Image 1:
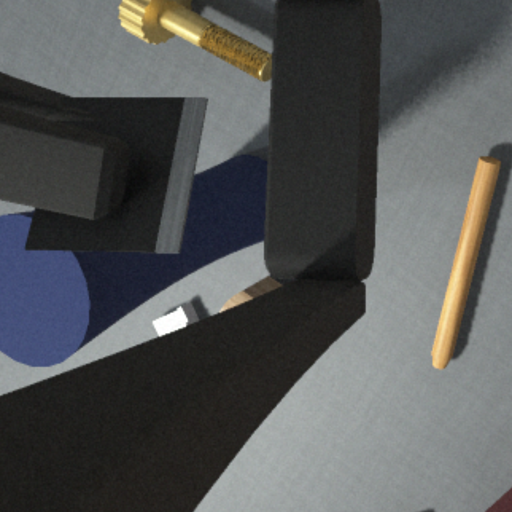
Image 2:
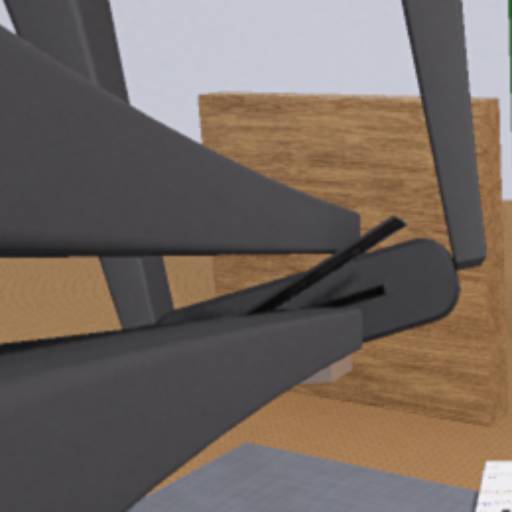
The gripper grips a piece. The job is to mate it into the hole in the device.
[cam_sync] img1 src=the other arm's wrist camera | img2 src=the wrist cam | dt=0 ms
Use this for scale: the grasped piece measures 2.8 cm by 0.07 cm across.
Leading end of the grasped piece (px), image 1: [193, 172]
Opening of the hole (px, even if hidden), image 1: [280, 127]
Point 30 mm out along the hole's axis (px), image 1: [118, 125]
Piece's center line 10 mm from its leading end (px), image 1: [137, 172]
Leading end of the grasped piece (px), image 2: [329, 273]
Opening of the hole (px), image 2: [299, 315]
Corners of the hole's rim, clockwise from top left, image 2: [212, 336], [382, 286], [384, 294], [215, 345]
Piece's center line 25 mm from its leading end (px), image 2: [303, 276]
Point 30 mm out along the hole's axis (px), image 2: [262, 327]
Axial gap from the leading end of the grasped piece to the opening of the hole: 13.3 mm
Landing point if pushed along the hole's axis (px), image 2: [340, 271]
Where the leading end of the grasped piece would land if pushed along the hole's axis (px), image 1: [268, 173]

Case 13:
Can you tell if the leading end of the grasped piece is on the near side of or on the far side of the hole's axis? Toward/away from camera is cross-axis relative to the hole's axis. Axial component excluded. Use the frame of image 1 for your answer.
Near side

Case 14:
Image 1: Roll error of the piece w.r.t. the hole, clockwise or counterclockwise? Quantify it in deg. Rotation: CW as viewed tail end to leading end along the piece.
Counterclockwise, 17 degrees

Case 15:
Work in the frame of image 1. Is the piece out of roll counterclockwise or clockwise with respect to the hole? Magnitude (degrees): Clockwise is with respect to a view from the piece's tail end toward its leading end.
Counterclockwise, 17 degrees

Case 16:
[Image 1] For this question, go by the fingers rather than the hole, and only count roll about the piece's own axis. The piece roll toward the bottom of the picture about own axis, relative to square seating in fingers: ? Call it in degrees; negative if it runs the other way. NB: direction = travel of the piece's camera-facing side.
-32
